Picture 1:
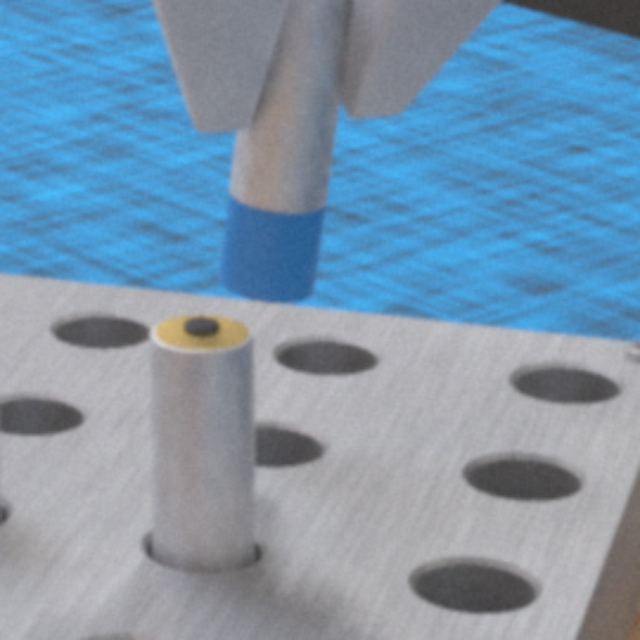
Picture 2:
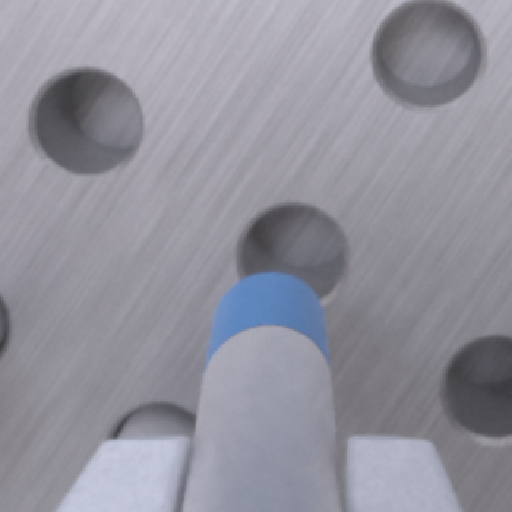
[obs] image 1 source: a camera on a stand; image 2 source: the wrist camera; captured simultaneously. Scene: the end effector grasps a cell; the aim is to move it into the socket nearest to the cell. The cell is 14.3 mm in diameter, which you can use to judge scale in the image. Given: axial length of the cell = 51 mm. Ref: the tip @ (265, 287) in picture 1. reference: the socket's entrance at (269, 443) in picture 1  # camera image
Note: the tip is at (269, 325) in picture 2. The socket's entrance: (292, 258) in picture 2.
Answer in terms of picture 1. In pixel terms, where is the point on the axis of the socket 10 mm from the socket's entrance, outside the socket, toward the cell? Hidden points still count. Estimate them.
(269, 382)

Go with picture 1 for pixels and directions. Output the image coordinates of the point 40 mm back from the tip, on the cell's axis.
(298, 33)

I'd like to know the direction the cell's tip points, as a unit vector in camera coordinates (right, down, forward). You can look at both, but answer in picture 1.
[-0.06, 0.96, 0.27]

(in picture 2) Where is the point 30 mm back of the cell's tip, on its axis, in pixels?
(264, 472)

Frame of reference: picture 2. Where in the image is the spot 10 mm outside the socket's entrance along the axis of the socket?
(285, 284)

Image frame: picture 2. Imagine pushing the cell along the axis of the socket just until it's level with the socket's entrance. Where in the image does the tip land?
(291, 253)

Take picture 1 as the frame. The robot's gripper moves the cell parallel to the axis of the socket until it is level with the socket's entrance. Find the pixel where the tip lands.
(266, 442)

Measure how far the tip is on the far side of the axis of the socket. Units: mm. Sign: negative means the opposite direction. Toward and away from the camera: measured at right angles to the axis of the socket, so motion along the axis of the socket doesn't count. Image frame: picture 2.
-0.7

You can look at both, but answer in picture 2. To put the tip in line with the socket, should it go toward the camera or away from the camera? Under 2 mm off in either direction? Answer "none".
none

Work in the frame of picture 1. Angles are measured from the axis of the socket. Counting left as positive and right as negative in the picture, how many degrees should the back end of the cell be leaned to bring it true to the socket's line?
7°

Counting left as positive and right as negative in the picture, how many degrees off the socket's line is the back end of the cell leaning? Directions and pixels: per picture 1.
-7°
